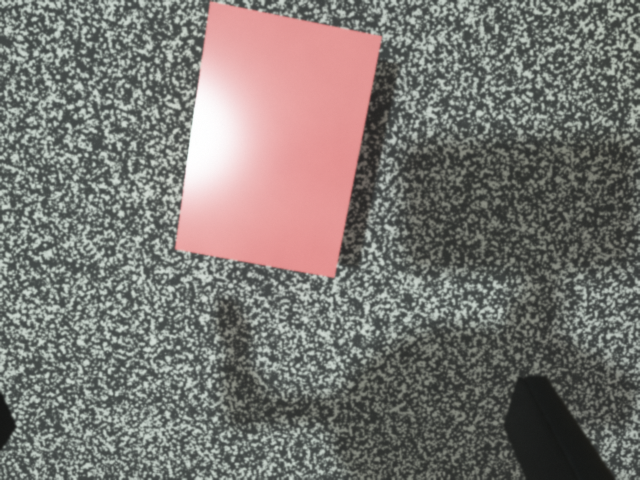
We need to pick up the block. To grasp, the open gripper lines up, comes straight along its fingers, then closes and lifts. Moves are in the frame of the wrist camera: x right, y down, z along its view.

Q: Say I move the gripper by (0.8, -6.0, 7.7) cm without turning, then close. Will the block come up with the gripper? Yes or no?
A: Yes

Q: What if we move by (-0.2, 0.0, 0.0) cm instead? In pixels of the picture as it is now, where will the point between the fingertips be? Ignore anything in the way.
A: (251, 401)

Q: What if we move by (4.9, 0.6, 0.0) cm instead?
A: (512, 433)

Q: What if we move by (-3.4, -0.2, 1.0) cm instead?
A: (107, 374)
